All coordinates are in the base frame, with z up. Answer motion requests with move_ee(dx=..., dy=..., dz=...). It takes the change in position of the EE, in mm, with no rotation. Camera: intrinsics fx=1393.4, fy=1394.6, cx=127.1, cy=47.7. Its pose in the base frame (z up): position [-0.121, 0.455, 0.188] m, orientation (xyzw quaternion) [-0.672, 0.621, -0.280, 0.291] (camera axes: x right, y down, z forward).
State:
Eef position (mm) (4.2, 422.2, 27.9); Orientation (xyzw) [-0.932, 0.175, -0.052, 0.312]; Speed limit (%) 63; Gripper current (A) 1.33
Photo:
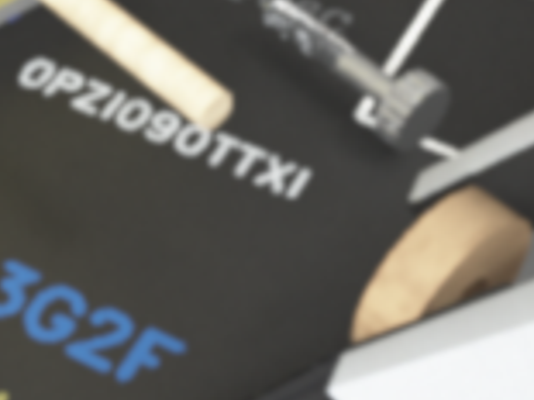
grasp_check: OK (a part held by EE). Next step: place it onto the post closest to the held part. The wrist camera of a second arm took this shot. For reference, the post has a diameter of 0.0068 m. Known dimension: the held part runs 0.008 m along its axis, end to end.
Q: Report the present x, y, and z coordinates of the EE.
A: (4.2, 422.2, 27.9)
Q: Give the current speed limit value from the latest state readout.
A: 63%
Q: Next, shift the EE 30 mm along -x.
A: move_ee(dx=-30.0, dy=0.0, dz=0.0)
